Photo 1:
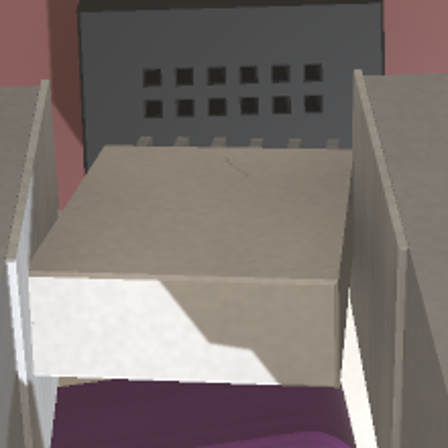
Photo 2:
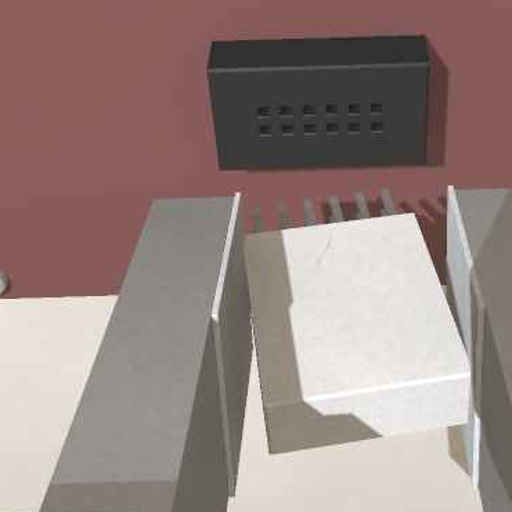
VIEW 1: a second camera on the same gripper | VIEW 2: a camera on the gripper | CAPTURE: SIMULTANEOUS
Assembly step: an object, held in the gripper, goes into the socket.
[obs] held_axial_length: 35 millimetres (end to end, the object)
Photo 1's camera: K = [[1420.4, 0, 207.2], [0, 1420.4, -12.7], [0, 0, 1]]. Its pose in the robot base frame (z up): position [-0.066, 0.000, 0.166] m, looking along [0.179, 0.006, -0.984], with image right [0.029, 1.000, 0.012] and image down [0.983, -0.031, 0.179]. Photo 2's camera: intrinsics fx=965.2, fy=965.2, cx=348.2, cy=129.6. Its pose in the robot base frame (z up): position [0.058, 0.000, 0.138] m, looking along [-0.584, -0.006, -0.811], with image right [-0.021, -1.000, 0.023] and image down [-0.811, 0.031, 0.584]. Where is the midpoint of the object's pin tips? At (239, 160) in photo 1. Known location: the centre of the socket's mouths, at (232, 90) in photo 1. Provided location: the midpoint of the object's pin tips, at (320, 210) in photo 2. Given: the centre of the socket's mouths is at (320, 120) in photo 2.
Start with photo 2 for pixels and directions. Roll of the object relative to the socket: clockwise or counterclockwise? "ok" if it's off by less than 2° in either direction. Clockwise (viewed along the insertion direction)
ok
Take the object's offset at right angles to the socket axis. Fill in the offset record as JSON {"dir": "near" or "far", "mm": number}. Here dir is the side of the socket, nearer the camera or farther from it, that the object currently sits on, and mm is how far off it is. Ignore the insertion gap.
{"dir": "near", "mm": 1}
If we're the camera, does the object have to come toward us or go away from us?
away from us
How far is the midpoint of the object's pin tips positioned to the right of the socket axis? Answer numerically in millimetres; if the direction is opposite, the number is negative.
0
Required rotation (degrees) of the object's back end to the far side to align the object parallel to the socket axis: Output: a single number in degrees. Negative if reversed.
2
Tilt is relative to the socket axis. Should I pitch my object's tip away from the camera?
No.
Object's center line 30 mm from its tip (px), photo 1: (191, 298)
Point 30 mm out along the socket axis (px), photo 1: (242, 176)
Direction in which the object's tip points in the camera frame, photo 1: [0.14, -0.22, 0.97]
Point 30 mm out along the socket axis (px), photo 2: (320, 253)
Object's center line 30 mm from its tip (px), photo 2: (361, 378)
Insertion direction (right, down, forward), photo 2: [-0.02, -0.58, 0.81]
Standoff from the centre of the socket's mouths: 23 mm
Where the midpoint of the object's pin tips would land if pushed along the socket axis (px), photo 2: (320, 115)
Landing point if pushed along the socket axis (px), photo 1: (232, 99)
